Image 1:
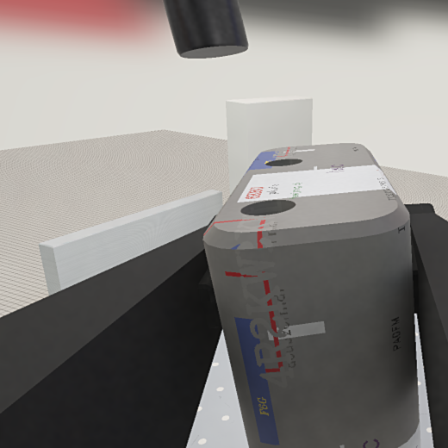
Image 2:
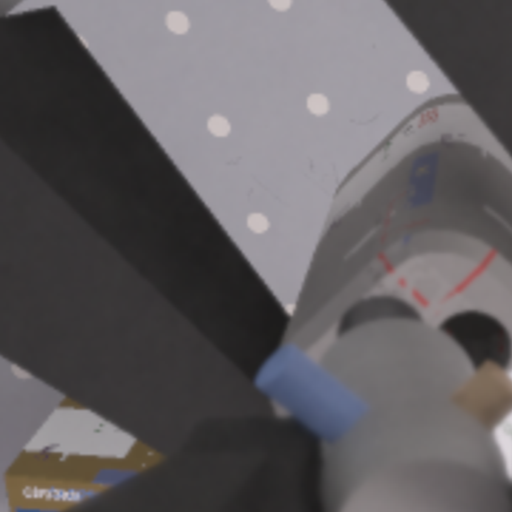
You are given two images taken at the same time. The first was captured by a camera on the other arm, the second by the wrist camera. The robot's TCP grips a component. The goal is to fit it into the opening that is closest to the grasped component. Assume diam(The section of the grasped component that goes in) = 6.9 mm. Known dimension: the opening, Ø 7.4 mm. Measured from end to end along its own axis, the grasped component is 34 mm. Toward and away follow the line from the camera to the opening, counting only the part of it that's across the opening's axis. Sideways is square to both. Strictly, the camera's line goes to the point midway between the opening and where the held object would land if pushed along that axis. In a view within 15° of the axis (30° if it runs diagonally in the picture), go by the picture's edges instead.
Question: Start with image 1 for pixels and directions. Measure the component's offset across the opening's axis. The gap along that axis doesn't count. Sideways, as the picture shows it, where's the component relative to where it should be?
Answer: Too far left

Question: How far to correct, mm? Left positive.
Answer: -3 mm

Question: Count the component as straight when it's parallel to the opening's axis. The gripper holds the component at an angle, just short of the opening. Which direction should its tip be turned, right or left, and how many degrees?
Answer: Left, 4.6 degrees

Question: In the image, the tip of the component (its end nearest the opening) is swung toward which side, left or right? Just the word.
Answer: right

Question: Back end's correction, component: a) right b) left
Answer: a

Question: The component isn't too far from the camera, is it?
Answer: No, it isn't.

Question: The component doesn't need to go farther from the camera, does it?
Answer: Yes, it does.

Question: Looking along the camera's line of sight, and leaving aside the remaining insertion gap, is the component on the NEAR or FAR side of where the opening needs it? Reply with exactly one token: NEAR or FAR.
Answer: NEAR

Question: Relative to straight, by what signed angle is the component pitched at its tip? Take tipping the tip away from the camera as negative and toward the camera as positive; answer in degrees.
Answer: +6.9°

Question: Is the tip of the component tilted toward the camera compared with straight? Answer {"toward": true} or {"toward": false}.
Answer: {"toward": true}
